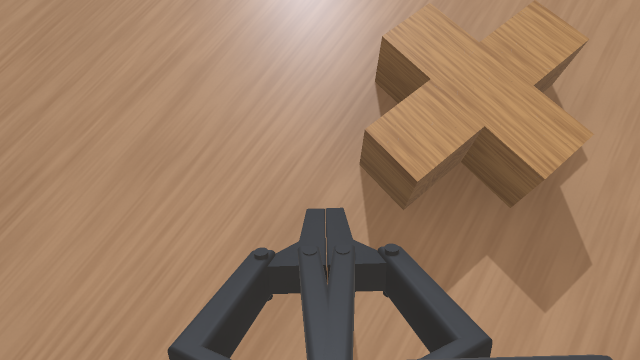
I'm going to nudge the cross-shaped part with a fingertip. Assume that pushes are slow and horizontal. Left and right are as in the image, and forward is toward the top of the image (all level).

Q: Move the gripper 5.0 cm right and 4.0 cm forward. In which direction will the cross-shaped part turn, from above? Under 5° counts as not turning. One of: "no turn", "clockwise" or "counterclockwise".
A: no turn

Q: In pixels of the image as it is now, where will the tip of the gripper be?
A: (445, 128)

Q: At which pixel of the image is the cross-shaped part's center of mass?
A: (469, 104)
